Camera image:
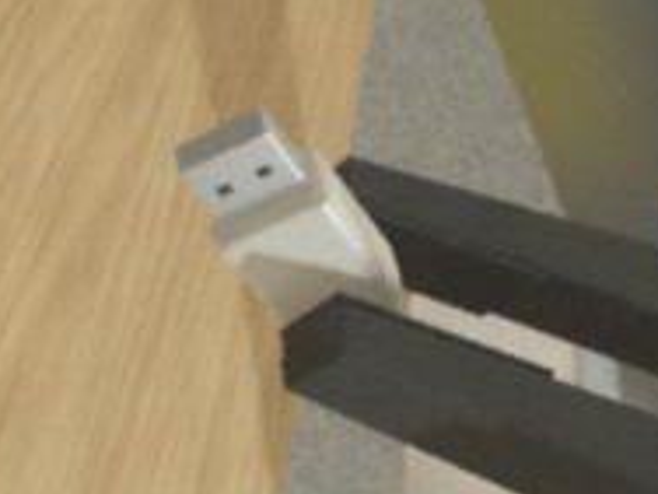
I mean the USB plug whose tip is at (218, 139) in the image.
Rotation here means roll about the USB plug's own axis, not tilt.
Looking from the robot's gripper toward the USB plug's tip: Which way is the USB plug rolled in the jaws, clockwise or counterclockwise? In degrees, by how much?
Clockwise, 17 degrees
